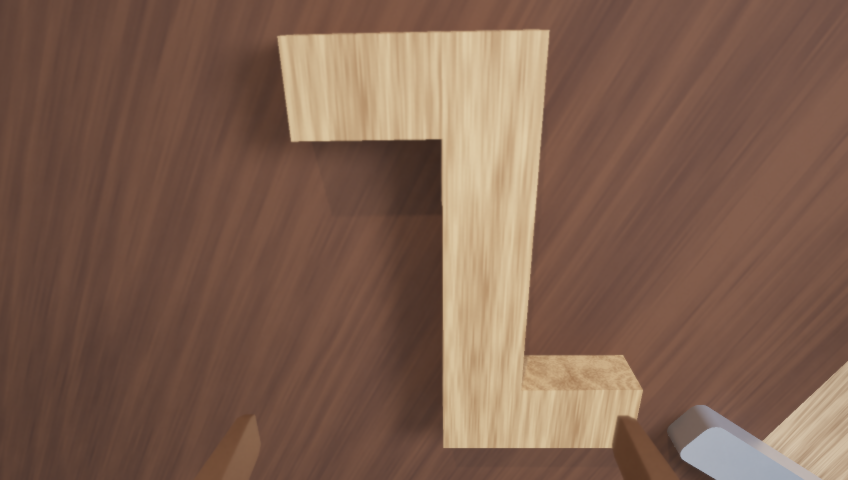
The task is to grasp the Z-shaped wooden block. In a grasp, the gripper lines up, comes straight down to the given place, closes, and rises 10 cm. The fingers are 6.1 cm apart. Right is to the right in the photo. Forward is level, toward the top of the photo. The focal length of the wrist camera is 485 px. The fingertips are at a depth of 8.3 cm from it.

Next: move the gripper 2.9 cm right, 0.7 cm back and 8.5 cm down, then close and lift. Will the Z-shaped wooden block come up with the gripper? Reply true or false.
true

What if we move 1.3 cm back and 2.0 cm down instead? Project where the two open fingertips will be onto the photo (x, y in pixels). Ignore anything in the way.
(296, 404) and (573, 405)

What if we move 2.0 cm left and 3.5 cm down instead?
(221, 317) and (478, 317)

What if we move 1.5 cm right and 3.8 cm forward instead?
(329, 228) and (770, 226)

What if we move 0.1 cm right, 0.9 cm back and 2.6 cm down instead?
(305, 370) and (574, 370)

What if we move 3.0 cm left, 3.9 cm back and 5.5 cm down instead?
(237, 388) and (434, 389)

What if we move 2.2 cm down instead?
(291, 351) and (579, 351)

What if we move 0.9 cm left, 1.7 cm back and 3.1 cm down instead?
(271, 386) and (520, 386)

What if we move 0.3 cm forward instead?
(255, 415) and (617, 416)
